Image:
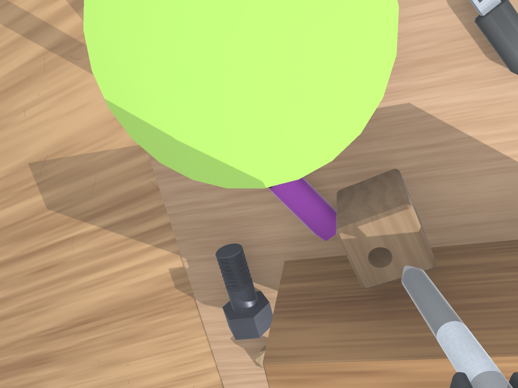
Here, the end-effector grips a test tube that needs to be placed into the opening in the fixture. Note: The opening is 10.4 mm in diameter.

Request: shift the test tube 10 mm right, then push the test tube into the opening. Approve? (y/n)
No. That move goes the wrong way. Swing the test tube's rear end 11° left and 3° away from the camera, pivoting on its tip. Move the test tube 10 mm left. Then push it straight in.
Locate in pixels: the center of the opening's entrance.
[380, 257]
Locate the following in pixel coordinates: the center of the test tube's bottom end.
[406, 268]
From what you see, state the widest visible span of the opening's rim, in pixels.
25 px
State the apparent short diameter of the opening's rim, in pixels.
20 px
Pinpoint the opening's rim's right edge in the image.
[392, 255]
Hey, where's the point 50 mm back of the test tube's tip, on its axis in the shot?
[460, 345]
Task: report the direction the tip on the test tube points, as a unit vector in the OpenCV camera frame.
[0.00, -0.30, 0.95]
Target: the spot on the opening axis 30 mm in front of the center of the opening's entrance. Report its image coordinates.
[386, 299]
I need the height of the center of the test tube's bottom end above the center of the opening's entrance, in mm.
11 mm
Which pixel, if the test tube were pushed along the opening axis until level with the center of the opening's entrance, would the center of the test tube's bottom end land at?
[403, 254]
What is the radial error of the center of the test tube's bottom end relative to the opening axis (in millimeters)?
10 mm
